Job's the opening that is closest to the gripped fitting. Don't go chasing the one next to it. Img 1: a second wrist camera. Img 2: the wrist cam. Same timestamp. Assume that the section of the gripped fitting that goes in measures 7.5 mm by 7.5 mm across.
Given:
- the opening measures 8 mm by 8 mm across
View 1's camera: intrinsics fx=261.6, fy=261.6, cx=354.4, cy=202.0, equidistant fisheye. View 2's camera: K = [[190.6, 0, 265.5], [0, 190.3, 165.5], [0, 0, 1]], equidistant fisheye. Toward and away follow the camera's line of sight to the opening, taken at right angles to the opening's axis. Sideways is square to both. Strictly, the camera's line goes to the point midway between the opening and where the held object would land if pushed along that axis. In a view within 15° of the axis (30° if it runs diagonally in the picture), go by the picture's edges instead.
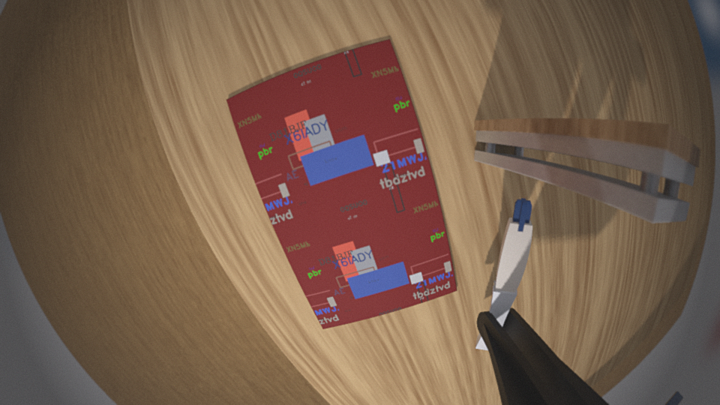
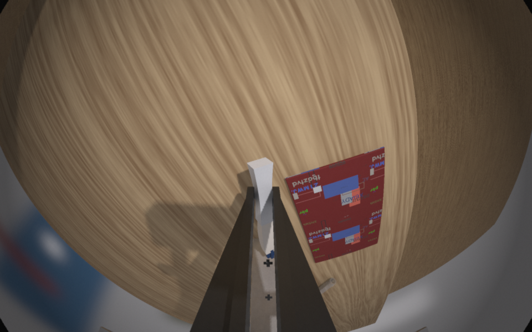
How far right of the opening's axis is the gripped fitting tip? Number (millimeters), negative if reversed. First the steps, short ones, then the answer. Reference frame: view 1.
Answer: Tip at (524, 200), opening at (532, 172)
Gap along the axis ≈ 11.9 mm
Pushed straight in, it lands at (528, 171)
Its miss has a component of 3.7 px left
Scale that way ≈ 2.3 px/mm
Offset = 3.7 / 2.3 = 1.6 mm
=> -1.6
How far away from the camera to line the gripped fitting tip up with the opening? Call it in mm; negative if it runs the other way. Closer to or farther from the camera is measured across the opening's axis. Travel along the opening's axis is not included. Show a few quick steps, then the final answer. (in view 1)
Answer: View 1: tip at (524, 200), opening at (532, 172)
View 2: tip at (270, 256), opening at (268, 263)
Let g be the gap along the axis, d the offset away from view 1's camera, and s the offset to the right in view 1
s ≈ -1.6 mm
In view 1 it looks 12.0 mm out along the axis: 1.0 g - 0.08 d = 12.0
In view 2 it looks 5.9 mm out along the axis: 0.49 g + 0.65 d - 0.58 s = 5.9
Solving: g = 11.9 mm, d = -1.3 mm
=> 1.3
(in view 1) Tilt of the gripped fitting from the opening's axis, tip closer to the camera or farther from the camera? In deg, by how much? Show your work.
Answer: Tip at (524, 200)
50 mm back along its center line: (502, 296)
If it were straight, that would be at (498, 302)
The difference has a component of 6.2 px farther from the camera
At about 1.07 px/mm, that's 6.2 / 1.07 = 5.8 mm
Its rear end leans asin(5.8 / 50) = 7° that way, so its tip points closer to the camera
=> 7° closer
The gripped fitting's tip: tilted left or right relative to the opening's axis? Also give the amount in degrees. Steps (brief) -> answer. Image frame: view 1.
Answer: Tip at (524, 200)
50 mm back along its center line: (502, 296)
If it were straight, that would be at (498, 302)
The difference has a component of 2.5 px right
At about 1.93 px/mm, that's 2.5 / 1.93 = 1.3 mm
Its rear end leans asin(1.3 / 50) = 1° that way, so its tip points left
=> 1° left
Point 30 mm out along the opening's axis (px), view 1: (519, 240)
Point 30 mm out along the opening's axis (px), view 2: (268, 244)
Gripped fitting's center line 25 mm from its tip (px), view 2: (268, 237)
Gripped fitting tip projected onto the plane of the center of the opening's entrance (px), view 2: (270, 263)
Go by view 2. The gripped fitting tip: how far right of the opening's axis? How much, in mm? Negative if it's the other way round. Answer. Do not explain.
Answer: 2.1
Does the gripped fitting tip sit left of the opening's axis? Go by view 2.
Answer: No
